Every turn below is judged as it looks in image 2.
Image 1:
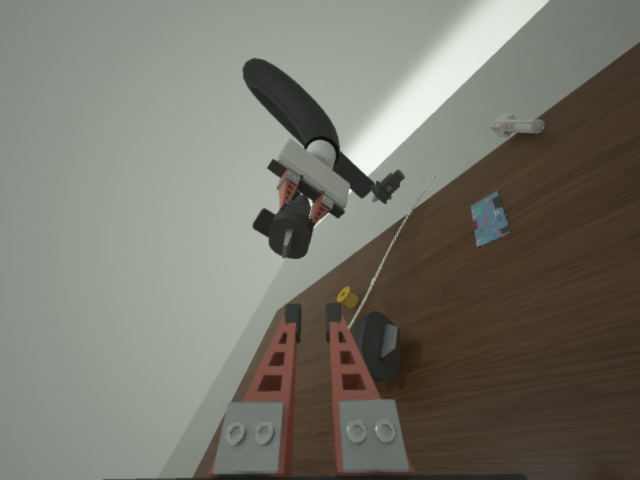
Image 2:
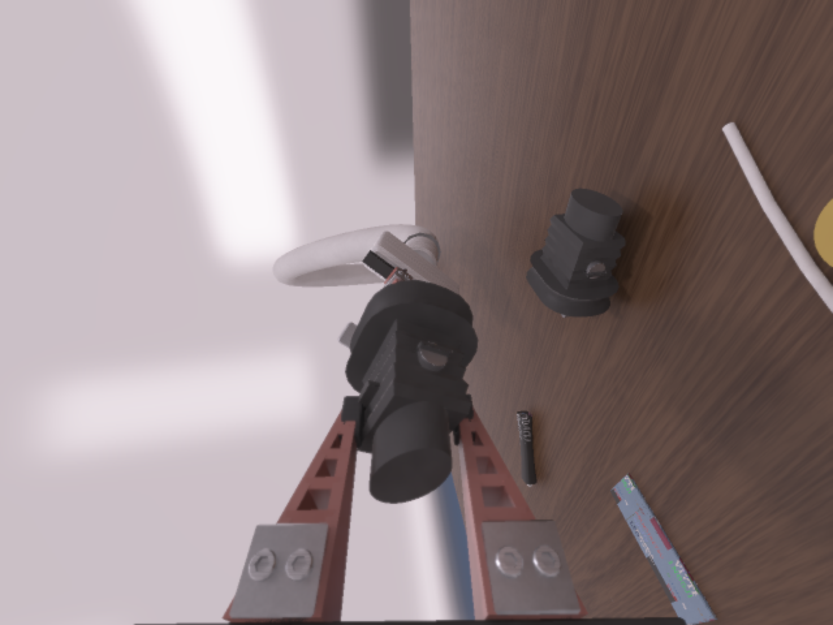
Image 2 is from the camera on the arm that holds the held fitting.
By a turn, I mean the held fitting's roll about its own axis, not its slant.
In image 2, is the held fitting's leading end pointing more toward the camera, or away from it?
Away

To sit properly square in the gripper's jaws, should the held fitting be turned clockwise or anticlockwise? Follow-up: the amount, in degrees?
Anticlockwise, 25°
